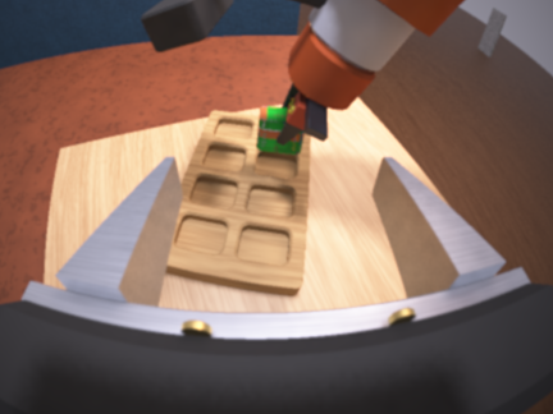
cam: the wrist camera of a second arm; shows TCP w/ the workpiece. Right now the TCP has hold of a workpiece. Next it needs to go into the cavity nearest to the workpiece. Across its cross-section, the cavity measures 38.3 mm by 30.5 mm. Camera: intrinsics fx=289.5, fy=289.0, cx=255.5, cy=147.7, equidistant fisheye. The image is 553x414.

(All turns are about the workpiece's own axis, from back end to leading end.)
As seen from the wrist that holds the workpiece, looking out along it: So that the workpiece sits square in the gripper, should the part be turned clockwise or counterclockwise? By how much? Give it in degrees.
clockwise, 4°
